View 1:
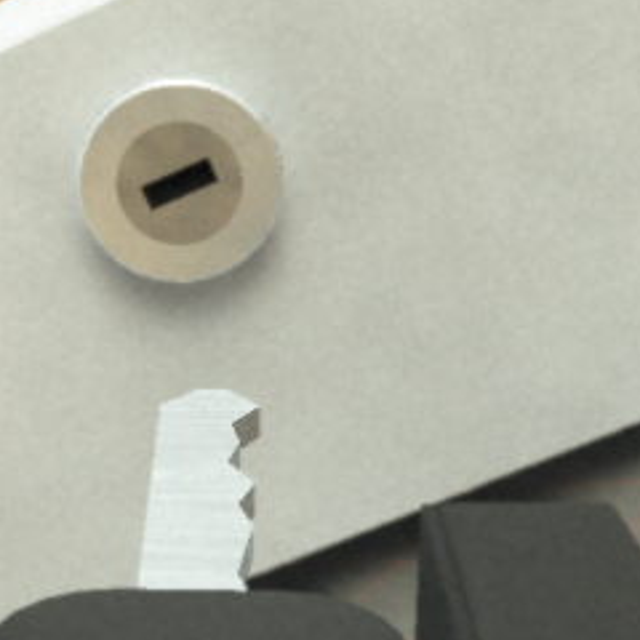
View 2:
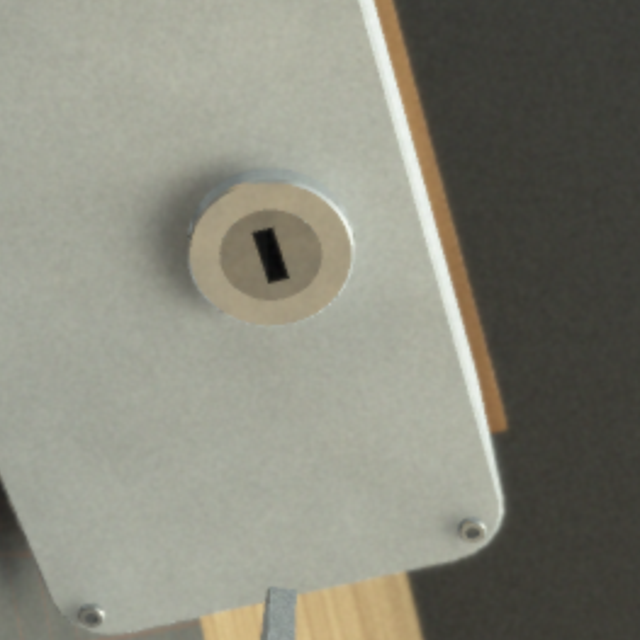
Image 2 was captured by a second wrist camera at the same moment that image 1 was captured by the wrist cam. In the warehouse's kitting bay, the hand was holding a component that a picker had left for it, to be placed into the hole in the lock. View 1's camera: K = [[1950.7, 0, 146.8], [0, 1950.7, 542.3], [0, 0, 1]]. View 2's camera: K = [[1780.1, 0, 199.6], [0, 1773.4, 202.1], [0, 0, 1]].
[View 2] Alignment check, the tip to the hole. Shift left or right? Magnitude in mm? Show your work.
Tip at (278, 601), hole at (270, 255)
Gap along the axis ≈ 68.2 mm
Pushed straight in, it lands at (273, 279)
Its miss has a component of 2.4 px right
Scale that way ≈ 7.46 px/mm
Offset = 2.4 / 7.46 = 0.3 mm
=> Left, 0.3 mm
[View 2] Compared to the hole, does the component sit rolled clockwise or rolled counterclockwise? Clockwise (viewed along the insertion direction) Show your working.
Across its tip, its midline runs from (265, 599) to (291, 603)
Matched to the hole, that would run from (265, 603) to (290, 598)
So it's rolled about 24° clockwise
=> Clockwise
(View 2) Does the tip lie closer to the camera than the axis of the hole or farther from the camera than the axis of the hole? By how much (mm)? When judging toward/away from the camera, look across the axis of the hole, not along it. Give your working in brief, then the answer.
View 2: tip at (278, 601), hole at (270, 255)
View 1: tip at (213, 405), hole at (179, 184)
Let g be the gap along the axis, d the offset away from view 2's camera, and s the offset to the right in view 2
s ≈ 0.3 mm
In view 2 it looks 34.7 mm out along the axis: 0.46 g + 0.89 d = 34.7
In view 1 it looks 3.5 mm across the axis (right is positive): 0.98 d - 0.21 s = 3.5
Solving: g = 68.4 mm, d = 3.6 mm
=> Farther, 3.6 mm
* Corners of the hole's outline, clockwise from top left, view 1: (139, 186), (207, 156), (218, 181), (151, 211)
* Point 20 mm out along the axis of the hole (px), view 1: (176, 236)
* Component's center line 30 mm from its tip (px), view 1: (200, 594)
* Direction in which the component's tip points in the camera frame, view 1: [0.06, -0.46, 0.89]
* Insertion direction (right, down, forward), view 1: [0.03, -0.43, 0.90]
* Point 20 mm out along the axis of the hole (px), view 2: (271, 329)
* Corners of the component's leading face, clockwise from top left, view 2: (267, 590), (292, 593), (289, 612), (263, 608)
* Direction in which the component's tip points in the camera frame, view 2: [0.06, -0.40, 0.91]
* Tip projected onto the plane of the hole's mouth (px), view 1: (212, 175)
